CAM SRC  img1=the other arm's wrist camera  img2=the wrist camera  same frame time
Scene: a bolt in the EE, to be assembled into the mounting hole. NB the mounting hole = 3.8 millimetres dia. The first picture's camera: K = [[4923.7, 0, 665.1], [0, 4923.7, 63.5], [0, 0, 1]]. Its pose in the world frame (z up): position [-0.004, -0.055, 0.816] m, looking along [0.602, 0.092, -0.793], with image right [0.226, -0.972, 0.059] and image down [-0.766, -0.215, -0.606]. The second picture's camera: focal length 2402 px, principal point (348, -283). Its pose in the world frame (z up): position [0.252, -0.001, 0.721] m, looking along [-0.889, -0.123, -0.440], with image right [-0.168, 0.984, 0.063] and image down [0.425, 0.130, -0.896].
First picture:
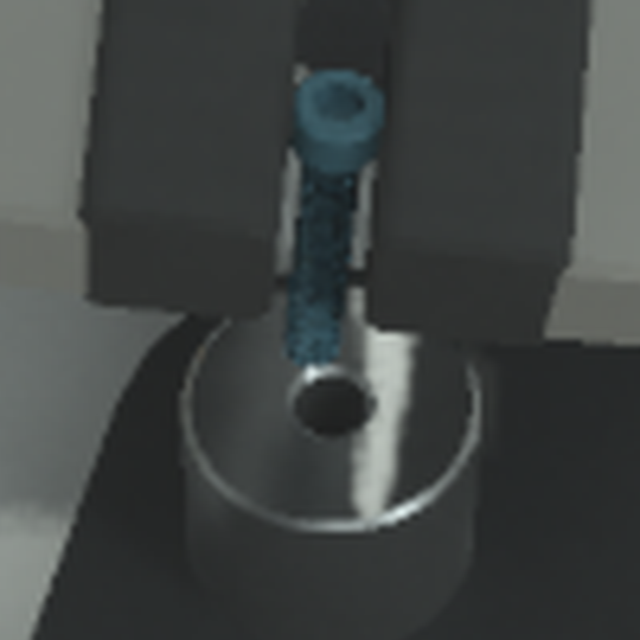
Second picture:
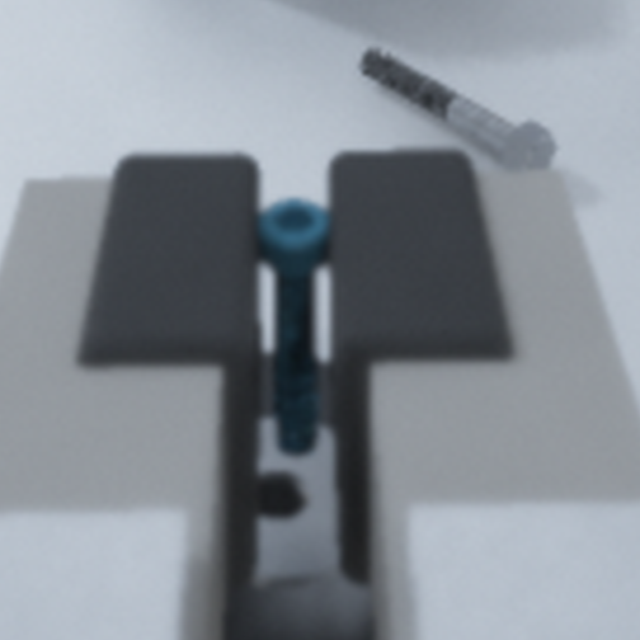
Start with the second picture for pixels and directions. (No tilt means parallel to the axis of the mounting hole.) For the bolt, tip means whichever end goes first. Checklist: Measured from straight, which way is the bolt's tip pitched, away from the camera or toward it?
The tip is pitched 4° away from the camera.
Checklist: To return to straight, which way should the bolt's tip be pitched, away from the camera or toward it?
The tip should be pitched 4° toward the camera.
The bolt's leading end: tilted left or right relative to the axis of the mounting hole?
right
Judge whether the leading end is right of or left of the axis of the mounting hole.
right
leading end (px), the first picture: (311, 346)
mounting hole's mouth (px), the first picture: (331, 401)
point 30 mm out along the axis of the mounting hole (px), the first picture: (334, 48)
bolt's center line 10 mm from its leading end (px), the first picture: (325, 223)
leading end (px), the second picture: (296, 442)
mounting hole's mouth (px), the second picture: (277, 494)
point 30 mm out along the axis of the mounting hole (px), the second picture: (301, 128)
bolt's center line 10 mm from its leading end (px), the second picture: (295, 330)
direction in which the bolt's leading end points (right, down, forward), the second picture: [0.00, 0.87, 0.50]
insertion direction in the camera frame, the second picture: [-0.06, 0.90, 0.44]
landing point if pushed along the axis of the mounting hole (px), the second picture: (292, 496)
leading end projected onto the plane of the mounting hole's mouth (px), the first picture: (311, 398)
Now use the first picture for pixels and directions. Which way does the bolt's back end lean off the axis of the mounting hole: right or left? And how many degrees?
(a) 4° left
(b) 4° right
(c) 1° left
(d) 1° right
b
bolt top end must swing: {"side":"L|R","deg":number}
{"side":"L","deg":4}
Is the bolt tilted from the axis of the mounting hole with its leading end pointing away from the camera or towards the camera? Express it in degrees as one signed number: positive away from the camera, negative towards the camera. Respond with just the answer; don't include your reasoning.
-3
